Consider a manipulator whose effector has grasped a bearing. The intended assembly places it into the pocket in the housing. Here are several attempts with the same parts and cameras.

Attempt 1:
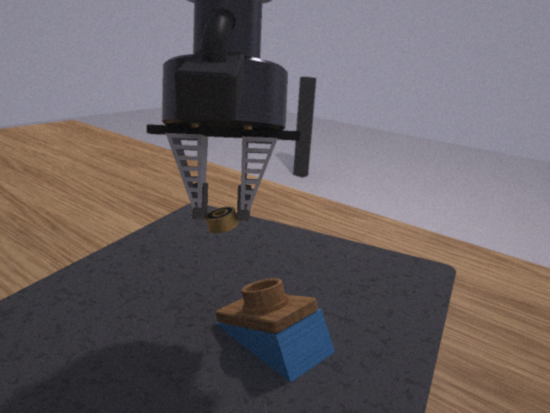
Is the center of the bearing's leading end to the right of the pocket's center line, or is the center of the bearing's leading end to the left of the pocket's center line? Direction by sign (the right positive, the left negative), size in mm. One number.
-16

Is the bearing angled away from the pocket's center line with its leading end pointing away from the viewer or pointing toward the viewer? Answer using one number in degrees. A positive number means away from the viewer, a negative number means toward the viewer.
+16
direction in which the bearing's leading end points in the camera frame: [0.22, 0.91, 0.36]

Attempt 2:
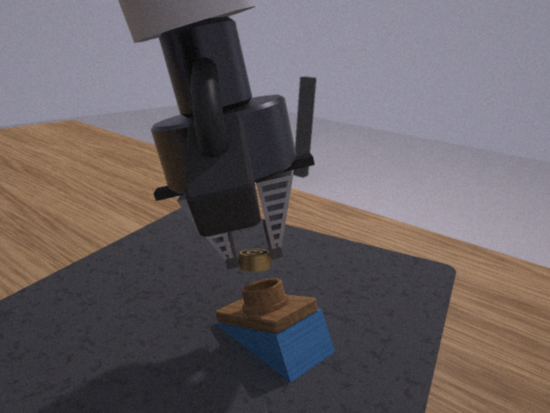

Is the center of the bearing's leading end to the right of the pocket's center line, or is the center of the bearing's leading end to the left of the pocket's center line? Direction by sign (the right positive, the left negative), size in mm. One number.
-2

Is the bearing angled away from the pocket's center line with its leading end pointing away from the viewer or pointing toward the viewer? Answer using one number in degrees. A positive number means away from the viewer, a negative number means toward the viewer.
+3
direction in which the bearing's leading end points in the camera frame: [0.00, 0.99, 0.11]

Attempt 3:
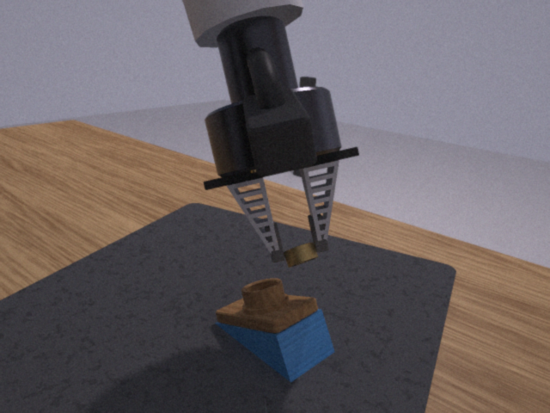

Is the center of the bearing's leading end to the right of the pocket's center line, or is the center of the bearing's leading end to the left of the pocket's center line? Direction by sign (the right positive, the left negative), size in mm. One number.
+31

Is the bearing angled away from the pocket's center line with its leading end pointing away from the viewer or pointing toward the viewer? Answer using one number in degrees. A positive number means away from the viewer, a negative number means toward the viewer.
-16
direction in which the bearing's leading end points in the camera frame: [0.33, 0.92, -0.19]

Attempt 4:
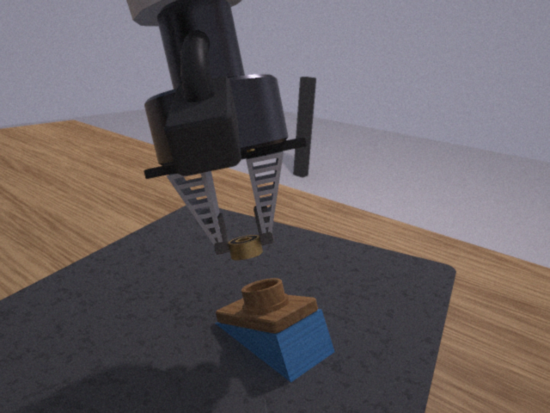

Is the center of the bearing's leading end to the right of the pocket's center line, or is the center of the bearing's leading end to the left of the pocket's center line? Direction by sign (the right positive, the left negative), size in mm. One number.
-5

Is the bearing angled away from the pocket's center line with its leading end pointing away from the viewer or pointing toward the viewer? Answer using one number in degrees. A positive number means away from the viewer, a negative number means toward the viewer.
+4
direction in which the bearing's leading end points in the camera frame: [0.20, 0.97, 0.16]

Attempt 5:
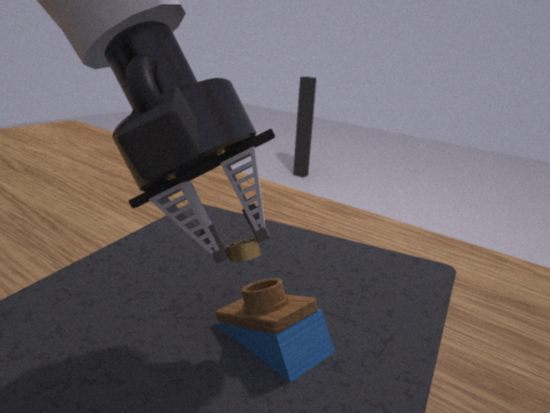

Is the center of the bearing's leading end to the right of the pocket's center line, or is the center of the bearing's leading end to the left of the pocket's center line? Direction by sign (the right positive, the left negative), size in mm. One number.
-6

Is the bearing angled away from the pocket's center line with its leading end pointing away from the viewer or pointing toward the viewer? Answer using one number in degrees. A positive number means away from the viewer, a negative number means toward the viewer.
0
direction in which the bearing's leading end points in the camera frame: [0.22, 0.97, 0.08]

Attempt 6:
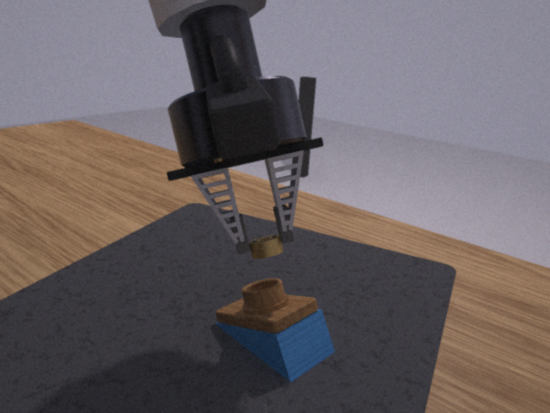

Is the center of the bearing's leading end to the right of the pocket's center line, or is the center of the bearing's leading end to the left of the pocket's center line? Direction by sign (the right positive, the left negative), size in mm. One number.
+9

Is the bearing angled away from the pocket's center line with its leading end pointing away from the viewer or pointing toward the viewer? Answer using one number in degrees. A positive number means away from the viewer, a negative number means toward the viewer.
0
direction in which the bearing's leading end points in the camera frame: [0.22, 0.97, 0.09]

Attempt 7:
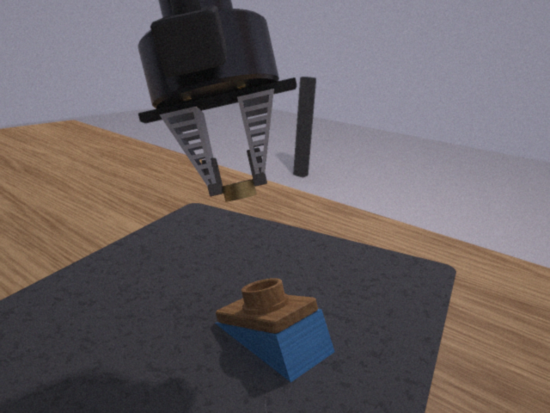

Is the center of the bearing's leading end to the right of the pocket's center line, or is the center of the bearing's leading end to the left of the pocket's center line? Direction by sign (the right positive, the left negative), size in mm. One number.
0

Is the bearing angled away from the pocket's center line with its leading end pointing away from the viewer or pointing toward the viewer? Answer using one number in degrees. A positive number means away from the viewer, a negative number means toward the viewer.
0
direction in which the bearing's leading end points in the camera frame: [0.22, 0.97, 0.09]

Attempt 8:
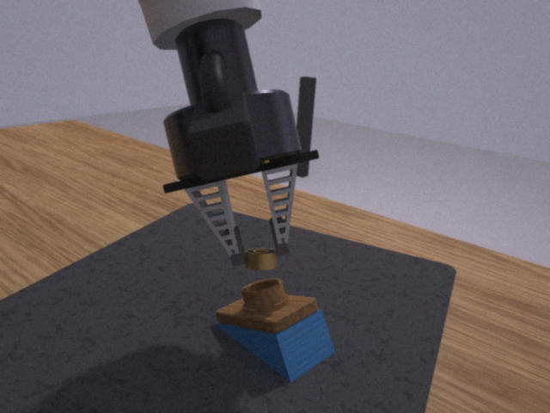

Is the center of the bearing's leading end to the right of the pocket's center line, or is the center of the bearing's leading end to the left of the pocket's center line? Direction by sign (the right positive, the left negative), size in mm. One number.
+3
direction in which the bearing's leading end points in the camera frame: [0.00, 1.00, 0.09]
